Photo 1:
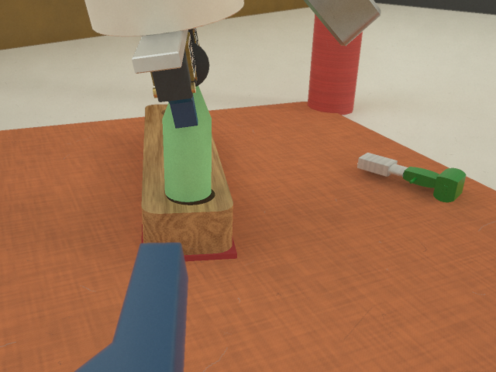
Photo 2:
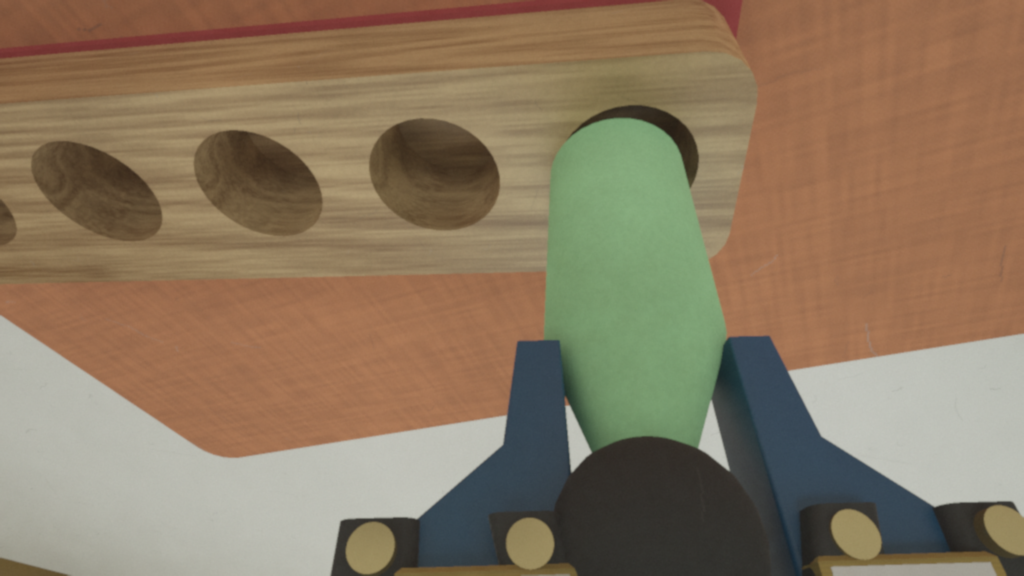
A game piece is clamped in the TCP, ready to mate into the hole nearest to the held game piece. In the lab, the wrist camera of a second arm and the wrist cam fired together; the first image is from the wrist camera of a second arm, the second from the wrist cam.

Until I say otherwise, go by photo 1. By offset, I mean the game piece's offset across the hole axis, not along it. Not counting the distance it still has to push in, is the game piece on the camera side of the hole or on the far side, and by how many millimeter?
On the far side, 2.1 mm.

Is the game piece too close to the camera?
No.

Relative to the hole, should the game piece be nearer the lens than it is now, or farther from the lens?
Nearer

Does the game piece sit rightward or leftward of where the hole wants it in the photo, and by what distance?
Leftward, 1.3 mm
